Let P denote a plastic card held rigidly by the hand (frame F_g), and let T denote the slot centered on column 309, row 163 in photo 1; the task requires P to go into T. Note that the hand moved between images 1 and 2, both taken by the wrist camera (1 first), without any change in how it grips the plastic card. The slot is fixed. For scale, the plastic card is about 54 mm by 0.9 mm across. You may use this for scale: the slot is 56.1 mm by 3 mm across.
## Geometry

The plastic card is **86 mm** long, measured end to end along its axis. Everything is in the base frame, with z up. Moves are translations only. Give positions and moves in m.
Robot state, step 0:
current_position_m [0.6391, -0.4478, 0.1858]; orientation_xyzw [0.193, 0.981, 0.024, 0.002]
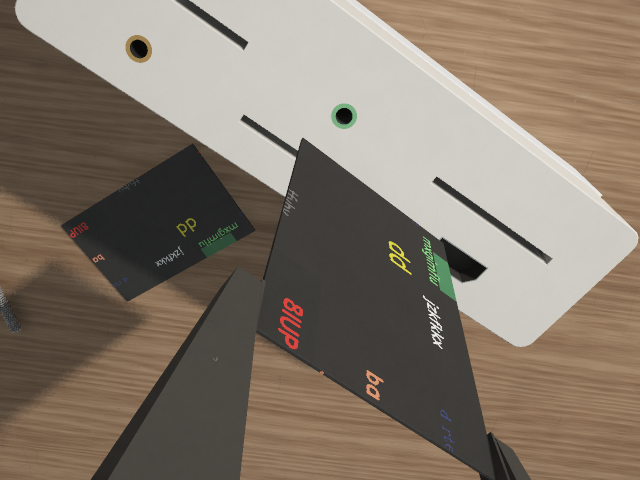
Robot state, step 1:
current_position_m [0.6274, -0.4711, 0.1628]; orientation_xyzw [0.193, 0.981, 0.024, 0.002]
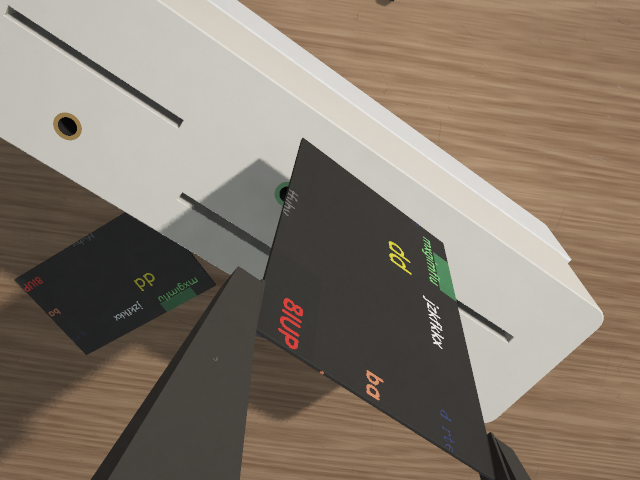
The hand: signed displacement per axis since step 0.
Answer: [-0.0117, -0.0233, -0.0230]
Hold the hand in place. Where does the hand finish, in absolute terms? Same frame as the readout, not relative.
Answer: [0.6274, -0.4711, 0.1628]
